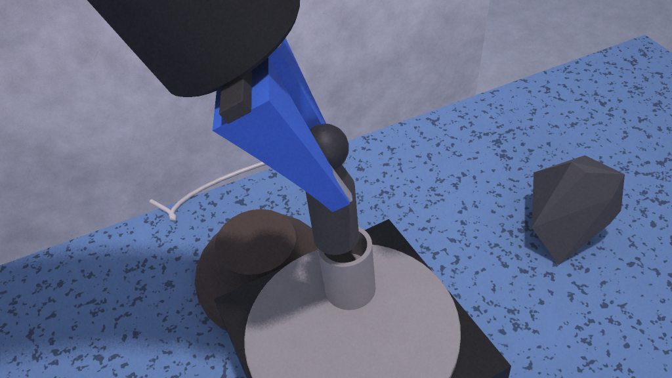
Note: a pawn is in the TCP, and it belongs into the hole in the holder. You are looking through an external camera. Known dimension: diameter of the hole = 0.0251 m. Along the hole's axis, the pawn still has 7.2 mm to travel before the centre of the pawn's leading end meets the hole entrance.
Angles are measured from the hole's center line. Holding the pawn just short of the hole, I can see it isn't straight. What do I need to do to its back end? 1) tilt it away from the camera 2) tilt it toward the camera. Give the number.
1
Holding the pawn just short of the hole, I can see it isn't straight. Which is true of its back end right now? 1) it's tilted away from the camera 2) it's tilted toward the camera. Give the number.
2
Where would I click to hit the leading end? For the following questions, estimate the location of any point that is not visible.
[336, 237]
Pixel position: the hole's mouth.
[344, 245]
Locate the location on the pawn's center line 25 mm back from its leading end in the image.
[332, 206]
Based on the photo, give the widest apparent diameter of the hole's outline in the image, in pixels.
45 px
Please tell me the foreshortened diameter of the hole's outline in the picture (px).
34 px
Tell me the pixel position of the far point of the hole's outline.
[342, 228]
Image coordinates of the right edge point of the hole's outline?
[367, 241]
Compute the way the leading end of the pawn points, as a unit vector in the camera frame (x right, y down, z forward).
[0.08, 0.69, 0.72]
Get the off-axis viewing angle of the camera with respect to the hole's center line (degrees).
41°
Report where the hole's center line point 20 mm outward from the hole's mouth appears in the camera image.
[341, 220]
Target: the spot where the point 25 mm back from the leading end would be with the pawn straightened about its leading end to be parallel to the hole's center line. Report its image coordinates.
[331, 205]
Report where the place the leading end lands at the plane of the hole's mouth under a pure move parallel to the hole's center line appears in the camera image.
[337, 245]
